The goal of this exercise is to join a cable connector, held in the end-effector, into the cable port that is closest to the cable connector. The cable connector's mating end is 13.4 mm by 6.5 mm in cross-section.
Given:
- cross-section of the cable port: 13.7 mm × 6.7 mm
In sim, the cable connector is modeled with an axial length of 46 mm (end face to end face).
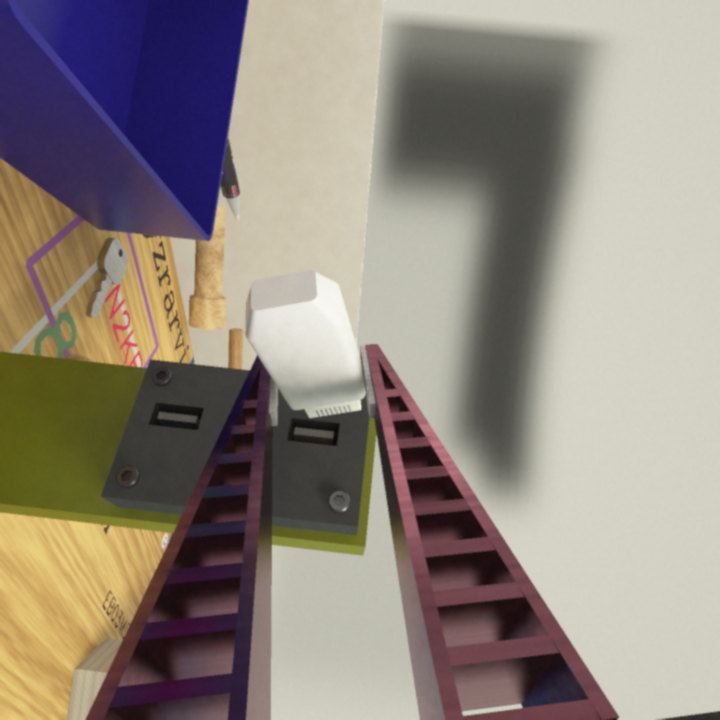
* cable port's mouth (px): (313, 431)
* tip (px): (334, 402)
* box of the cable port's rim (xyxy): [286, 417, 340, 446]
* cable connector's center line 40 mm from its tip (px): (292, 310)
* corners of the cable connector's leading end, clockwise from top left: (308, 395), (358, 387), (361, 410), (309, 418)
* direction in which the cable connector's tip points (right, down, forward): [0.15, 0.51, 0.85]
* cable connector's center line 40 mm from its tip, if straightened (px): (332, 313)
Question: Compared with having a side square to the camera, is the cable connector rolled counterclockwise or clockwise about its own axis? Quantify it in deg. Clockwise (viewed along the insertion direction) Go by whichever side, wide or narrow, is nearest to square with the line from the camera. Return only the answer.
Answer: clockwise, 17 deg
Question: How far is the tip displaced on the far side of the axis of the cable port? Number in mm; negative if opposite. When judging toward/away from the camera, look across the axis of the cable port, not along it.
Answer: 2
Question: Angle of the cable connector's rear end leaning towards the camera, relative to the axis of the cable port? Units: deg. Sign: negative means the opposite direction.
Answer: -3
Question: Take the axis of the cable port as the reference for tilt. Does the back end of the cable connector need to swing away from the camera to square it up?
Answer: No
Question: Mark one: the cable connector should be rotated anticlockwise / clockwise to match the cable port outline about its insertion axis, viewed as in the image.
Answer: clockwise
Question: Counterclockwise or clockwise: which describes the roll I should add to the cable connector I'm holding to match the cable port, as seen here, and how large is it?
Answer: Clockwise, 12°.
